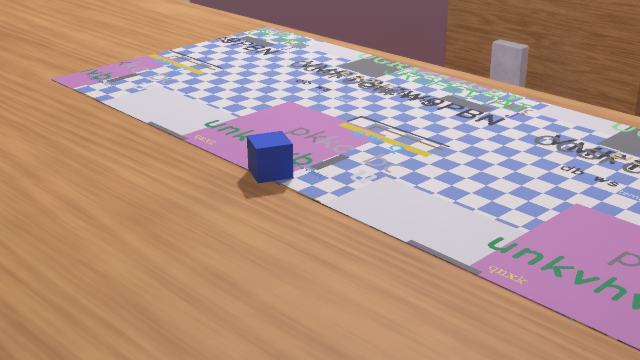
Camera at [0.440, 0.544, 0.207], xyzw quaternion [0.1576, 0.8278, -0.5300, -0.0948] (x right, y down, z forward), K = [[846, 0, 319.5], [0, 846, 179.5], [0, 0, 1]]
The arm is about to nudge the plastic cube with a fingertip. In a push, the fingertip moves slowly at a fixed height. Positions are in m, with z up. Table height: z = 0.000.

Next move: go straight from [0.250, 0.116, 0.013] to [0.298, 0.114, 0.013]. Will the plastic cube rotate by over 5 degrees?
Yes
